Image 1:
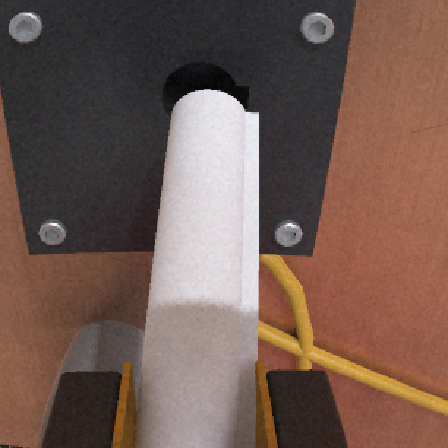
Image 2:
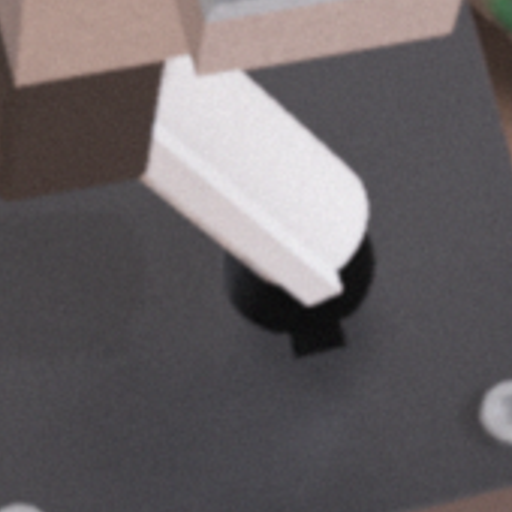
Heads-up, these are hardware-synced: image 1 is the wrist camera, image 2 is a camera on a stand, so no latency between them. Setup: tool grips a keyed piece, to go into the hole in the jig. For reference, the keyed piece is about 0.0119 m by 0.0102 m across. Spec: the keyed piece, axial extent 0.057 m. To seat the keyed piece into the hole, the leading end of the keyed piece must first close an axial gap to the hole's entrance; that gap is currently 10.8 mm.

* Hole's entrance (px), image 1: [199, 97]
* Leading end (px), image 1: [208, 117]
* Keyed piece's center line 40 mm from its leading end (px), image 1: [190, 383]
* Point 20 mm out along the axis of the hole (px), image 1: [201, 147]
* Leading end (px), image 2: [302, 220]
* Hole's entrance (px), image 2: [298, 265]
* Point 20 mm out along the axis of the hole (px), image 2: [283, 158]
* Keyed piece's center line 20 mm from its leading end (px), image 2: [188, 122]
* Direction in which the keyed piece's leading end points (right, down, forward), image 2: [0.25, 0.38, 0.89]
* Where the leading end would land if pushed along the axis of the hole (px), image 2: [309, 276]
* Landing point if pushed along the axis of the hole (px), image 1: [207, 93]
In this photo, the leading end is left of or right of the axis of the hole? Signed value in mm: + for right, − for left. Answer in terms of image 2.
0.8
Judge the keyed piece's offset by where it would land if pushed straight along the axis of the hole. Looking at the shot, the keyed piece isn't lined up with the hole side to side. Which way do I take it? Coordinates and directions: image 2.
Left
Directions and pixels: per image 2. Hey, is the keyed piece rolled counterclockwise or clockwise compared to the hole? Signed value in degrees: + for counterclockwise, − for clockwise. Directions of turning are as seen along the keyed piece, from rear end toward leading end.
1
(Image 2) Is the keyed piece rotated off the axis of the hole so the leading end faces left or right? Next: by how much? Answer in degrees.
Right, 21 deg
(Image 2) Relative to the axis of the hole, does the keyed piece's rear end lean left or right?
Left
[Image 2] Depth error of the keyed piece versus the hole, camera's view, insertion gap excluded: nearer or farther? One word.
nearer
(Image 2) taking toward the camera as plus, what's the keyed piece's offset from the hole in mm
+1.0 mm
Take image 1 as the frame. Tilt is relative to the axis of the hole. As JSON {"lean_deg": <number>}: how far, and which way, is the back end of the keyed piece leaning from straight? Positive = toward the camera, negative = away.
{"lean_deg": -20}
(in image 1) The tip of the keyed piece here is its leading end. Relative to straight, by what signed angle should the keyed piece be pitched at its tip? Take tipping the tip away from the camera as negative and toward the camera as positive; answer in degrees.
-20°
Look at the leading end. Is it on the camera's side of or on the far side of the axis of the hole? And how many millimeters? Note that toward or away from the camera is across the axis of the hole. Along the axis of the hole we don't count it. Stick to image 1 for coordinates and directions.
Camera's side, 0.6 mm
